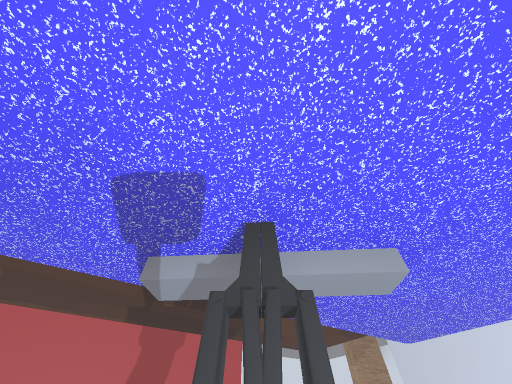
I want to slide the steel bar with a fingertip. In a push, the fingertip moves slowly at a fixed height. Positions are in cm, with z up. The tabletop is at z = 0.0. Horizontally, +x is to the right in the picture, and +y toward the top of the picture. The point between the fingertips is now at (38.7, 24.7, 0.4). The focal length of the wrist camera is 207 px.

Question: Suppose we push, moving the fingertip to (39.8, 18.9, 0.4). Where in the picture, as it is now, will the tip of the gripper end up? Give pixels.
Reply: (271, 273)

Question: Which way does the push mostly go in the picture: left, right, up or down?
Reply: down

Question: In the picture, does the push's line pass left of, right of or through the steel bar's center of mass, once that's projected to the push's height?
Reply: Through it

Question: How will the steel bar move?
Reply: It slides along with almost no turn.

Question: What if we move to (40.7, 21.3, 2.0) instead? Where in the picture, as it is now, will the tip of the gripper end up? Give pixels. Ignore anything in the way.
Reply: (287, 278)
